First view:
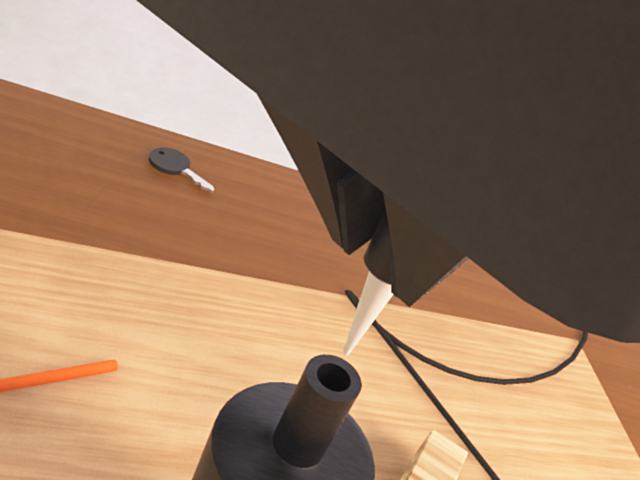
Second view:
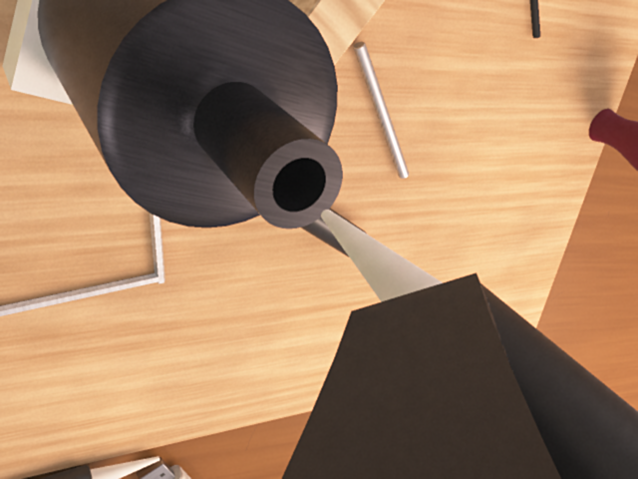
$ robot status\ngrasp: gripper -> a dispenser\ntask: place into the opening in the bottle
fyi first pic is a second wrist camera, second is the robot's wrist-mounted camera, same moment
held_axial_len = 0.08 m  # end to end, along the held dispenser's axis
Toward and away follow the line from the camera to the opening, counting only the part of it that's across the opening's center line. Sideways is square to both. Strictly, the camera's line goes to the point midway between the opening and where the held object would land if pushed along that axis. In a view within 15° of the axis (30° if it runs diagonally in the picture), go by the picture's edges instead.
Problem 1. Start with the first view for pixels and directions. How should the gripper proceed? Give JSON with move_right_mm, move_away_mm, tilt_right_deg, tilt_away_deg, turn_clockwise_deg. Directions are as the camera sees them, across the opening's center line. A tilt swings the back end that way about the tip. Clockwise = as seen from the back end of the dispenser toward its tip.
{"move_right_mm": 0.2, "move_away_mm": 0.4, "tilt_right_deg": 0, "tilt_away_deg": 0, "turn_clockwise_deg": 0}
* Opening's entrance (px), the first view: [333, 377]
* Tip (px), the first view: [345, 352]
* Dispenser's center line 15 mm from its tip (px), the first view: [368, 309]
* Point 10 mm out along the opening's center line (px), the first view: [347, 350]
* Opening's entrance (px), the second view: [299, 185]
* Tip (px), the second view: [326, 214]
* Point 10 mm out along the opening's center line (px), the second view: [330, 214]
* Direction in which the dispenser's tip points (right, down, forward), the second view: [-0.45, -0.47, 0.76]
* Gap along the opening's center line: 9.4 mm
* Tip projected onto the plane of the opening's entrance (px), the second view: [297, 186]
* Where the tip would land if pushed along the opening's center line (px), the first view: [332, 377]
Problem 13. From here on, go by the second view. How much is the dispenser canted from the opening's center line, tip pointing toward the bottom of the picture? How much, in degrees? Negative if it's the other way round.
0
